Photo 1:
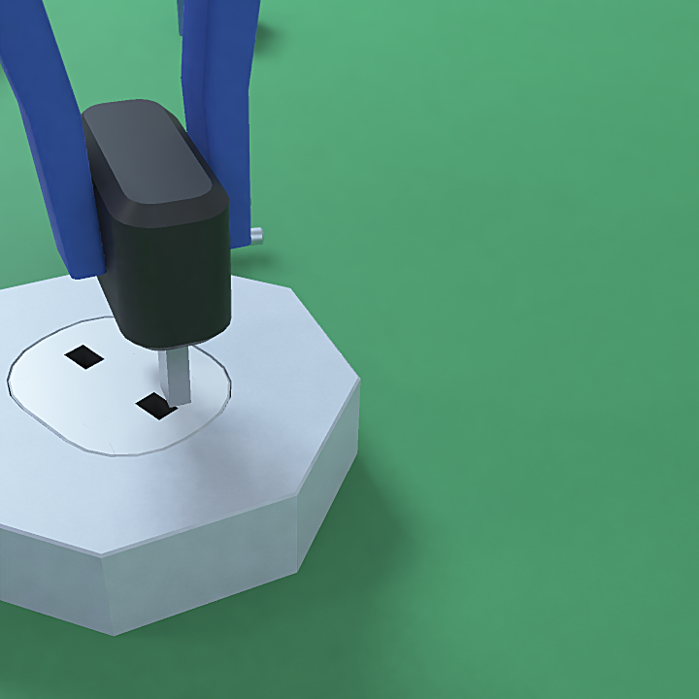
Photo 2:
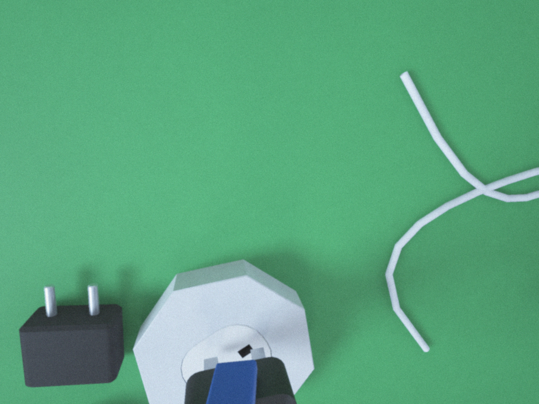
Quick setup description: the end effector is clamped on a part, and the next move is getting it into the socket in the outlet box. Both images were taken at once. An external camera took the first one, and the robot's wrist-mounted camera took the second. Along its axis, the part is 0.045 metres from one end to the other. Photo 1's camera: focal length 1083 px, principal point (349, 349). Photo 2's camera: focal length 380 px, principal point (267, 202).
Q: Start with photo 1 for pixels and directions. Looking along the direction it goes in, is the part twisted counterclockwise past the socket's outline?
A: No.

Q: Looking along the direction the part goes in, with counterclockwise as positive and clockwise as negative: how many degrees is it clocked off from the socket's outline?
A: -25°

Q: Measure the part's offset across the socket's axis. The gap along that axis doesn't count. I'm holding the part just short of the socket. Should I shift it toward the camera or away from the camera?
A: I should shift it away from the camera.

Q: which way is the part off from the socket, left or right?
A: right

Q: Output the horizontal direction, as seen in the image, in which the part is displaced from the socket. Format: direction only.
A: right

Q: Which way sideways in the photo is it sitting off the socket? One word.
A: right
